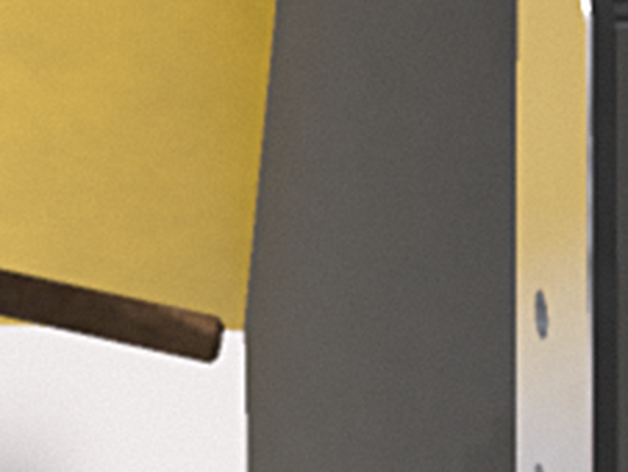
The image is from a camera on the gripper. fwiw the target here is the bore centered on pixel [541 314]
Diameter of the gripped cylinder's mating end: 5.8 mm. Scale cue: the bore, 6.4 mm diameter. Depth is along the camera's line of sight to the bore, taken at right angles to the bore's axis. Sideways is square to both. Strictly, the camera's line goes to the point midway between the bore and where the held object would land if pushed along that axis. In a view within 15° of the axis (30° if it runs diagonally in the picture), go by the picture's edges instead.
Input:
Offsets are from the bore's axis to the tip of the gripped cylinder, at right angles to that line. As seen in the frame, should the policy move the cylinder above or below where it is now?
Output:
Above
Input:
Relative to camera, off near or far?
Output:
Near
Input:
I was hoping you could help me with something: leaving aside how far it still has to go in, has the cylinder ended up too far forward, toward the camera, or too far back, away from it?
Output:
forward
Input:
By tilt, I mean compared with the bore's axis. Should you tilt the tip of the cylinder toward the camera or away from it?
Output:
away
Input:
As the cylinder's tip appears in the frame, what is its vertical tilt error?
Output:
Tip tilted down
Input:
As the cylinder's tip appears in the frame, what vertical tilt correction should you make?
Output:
Tip tilted up
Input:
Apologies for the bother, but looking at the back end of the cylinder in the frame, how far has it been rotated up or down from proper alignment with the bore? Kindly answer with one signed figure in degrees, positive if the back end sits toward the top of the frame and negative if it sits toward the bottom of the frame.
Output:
+10°
